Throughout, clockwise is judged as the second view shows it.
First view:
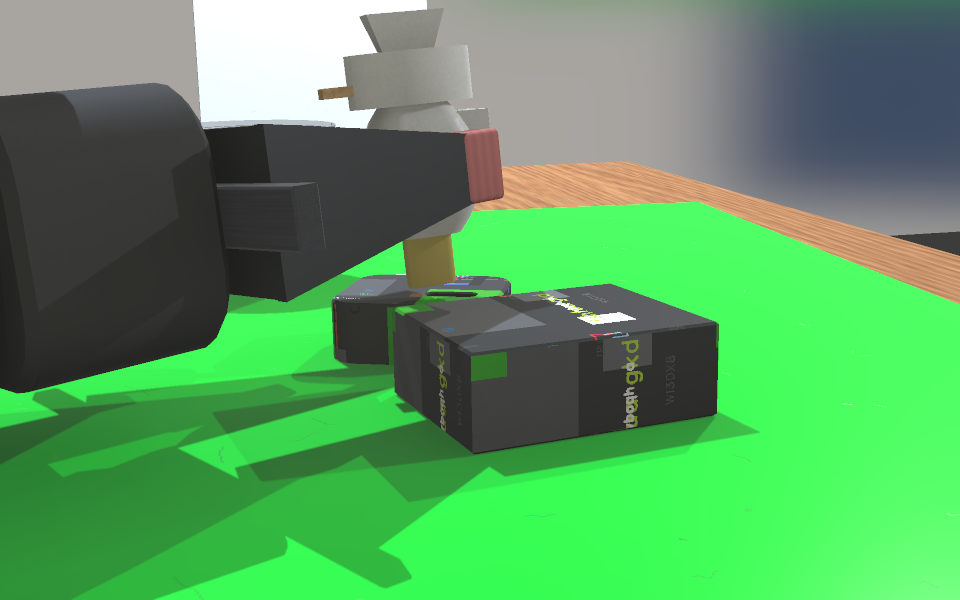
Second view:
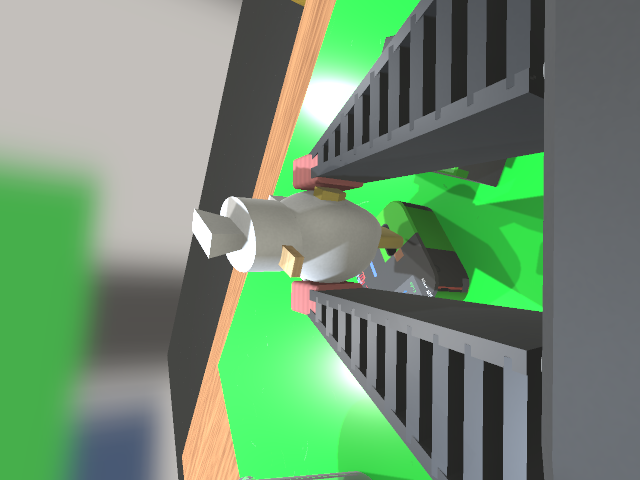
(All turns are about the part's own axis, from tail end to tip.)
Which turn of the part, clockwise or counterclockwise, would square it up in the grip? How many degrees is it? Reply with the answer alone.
counterclockwise, 22°
